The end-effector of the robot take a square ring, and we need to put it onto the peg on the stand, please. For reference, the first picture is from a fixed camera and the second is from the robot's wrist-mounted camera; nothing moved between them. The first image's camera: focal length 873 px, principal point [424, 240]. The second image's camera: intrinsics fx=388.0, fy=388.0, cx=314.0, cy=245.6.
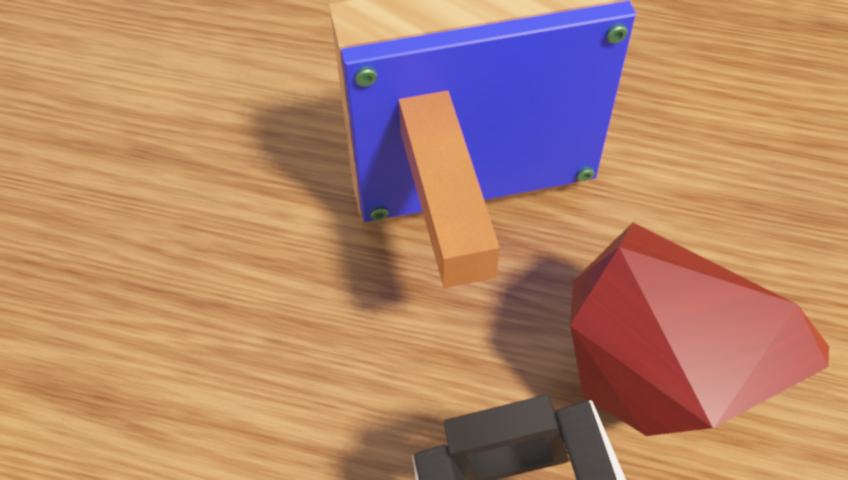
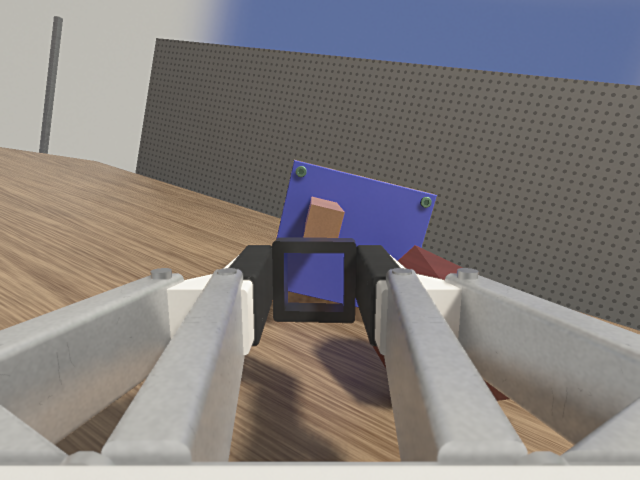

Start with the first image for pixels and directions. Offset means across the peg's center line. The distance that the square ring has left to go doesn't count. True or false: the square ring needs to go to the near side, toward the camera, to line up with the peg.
True
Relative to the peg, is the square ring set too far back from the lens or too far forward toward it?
Too far back from the lens, 13.0 mm.
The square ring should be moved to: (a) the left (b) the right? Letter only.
b
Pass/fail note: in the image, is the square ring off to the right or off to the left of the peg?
Off to the left
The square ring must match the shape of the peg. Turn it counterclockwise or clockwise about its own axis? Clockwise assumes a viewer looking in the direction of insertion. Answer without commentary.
clockwise
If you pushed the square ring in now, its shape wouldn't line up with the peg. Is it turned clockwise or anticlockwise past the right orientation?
It's turned anticlockwise past it.
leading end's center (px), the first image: [504, 425]
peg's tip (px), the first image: [471, 268]
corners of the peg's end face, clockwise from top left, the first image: [443, 258], [499, 247], [496, 277], [443, 288]
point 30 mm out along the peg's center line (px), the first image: [500, 367]
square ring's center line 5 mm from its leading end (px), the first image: [508, 443]
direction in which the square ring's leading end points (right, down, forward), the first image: [-0.16, -0.82, 0.56]
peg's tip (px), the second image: [324, 224]
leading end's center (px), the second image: [315, 276]
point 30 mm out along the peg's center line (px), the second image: [326, 235]
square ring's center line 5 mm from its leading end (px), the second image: [314, 279]
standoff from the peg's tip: 40.1 mm
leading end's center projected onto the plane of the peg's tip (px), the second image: [314, 253]
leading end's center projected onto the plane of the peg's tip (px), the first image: [466, 294]
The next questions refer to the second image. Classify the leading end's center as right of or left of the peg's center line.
left
